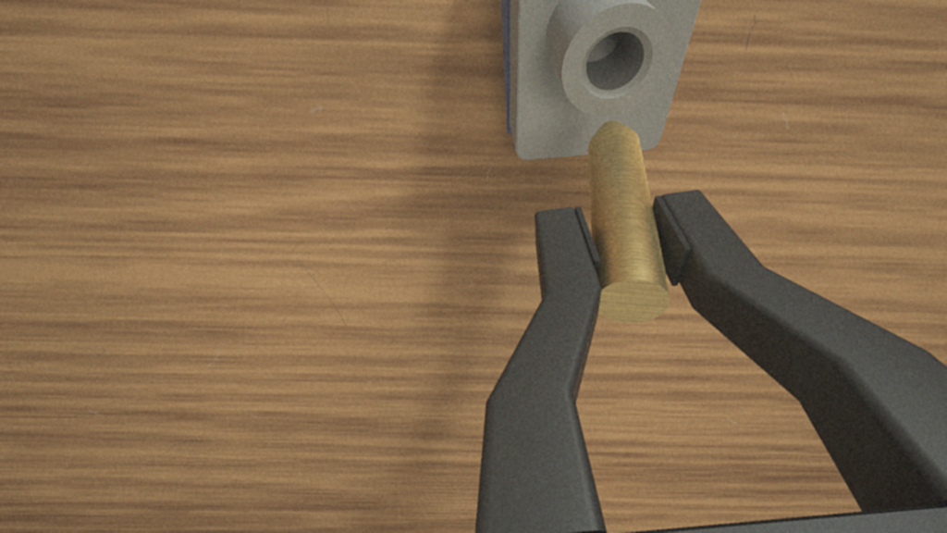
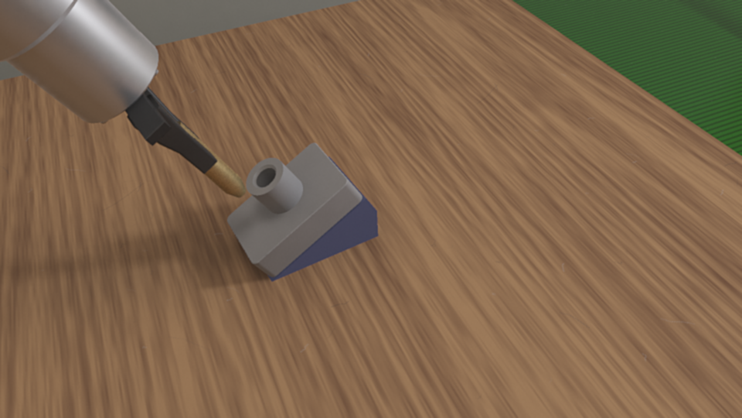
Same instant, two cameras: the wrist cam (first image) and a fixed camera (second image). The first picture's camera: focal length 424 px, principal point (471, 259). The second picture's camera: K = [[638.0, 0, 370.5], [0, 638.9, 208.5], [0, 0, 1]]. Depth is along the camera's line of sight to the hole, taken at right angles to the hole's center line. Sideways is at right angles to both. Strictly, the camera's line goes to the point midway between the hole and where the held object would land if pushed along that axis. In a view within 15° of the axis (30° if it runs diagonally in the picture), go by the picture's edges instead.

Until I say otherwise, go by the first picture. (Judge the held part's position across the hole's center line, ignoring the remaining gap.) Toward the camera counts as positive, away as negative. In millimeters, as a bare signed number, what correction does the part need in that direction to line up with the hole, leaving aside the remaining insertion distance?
16.2
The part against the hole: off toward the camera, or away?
away
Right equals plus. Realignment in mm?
10.6 mm
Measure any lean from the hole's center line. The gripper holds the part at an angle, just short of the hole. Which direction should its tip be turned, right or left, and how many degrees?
Left, 10 degrees
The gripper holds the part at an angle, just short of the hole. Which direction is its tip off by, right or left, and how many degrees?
Right, 10 degrees
